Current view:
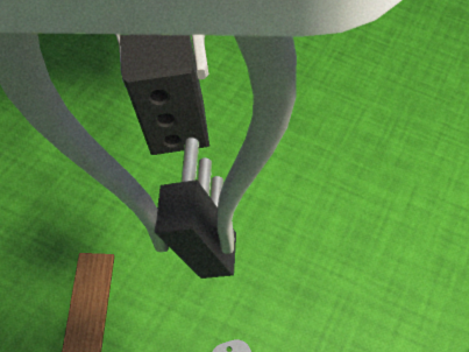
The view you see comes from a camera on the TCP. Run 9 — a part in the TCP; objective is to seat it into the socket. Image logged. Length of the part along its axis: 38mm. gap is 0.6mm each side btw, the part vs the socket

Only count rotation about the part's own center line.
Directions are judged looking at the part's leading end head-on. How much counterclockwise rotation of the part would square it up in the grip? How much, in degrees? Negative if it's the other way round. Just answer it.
+16
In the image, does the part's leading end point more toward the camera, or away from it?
Away
